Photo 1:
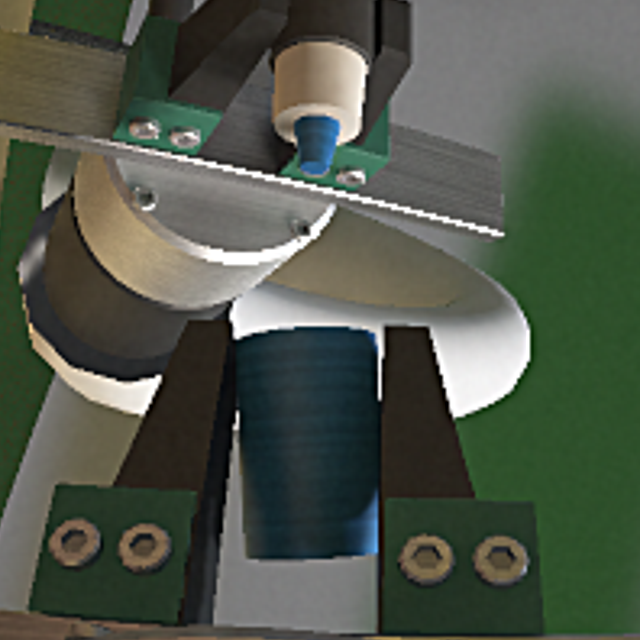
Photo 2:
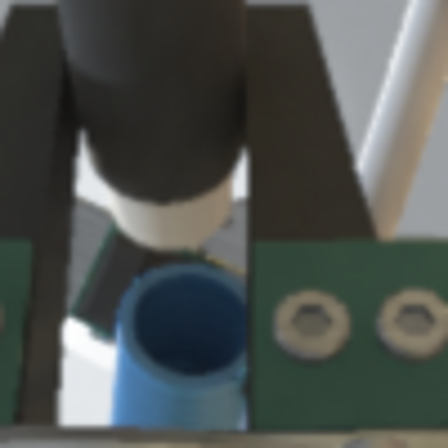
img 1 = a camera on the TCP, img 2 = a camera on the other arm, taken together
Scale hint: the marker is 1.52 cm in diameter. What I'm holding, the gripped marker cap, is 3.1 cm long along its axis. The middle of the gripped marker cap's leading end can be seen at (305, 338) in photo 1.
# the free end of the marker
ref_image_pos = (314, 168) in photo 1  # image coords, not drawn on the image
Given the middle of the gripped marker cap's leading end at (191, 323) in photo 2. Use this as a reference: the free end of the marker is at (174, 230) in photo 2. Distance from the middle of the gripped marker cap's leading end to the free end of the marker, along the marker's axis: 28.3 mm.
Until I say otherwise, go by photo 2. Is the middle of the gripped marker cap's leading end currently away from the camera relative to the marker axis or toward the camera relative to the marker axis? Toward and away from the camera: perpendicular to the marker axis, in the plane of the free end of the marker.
Away

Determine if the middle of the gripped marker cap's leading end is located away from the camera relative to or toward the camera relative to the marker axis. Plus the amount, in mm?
Away, 1.5 mm

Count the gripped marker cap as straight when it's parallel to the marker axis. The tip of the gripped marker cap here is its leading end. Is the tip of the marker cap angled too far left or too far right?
Too far right

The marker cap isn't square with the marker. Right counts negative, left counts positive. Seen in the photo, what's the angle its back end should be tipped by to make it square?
-8°

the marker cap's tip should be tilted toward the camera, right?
yes

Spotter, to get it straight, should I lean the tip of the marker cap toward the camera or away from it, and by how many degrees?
Toward the camera, 4°

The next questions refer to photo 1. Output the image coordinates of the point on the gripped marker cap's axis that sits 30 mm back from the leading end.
(316, 549)

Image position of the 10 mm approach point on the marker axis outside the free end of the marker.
(311, 226)

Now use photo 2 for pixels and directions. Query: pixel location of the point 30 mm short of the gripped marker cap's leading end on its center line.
(174, 418)

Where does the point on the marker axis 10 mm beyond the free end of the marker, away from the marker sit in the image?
(178, 270)

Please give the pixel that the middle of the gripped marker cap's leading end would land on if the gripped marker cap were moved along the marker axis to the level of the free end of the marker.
(182, 218)

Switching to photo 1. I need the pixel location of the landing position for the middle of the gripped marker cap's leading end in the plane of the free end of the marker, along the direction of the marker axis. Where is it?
(313, 162)

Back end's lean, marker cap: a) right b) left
a

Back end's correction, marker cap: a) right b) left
b
